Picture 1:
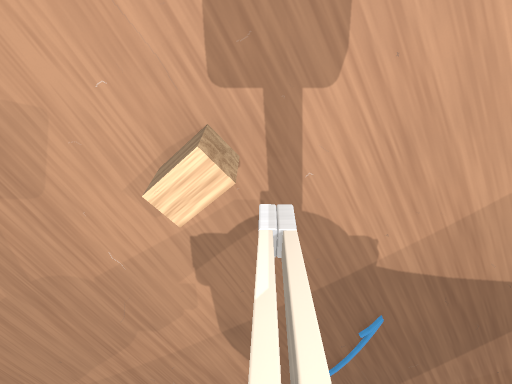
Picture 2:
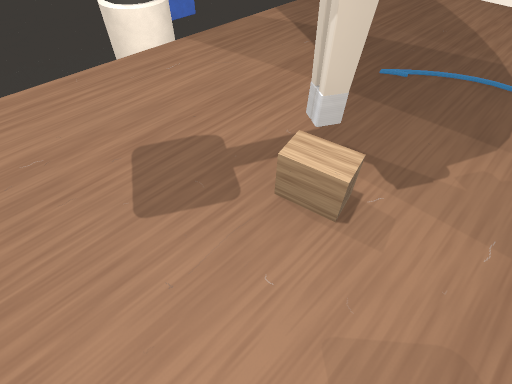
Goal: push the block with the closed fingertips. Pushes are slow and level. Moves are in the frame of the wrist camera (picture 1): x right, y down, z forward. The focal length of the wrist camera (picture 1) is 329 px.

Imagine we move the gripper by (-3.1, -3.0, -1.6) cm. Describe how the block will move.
It slides, and turns counterclockwise by about 40° (seen from above).

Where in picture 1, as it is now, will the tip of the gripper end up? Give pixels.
(217, 164)

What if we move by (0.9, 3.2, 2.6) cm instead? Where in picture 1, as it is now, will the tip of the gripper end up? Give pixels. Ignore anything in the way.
(287, 263)
